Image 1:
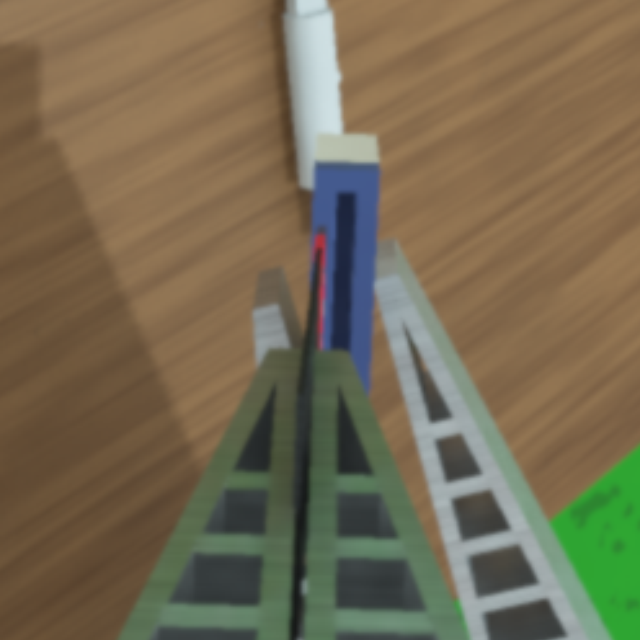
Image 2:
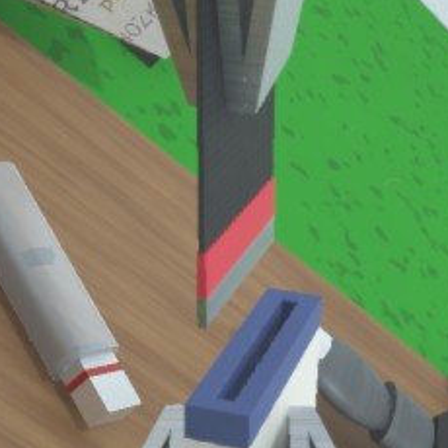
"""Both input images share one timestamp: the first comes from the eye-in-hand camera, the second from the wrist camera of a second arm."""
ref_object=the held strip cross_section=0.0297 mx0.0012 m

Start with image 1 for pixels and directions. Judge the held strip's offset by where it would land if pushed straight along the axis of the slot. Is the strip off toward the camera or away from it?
away
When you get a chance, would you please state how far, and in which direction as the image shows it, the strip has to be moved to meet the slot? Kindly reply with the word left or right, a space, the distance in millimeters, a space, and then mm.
right 3.0 mm
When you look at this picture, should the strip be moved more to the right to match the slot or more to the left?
right
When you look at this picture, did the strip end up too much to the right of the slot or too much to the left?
left
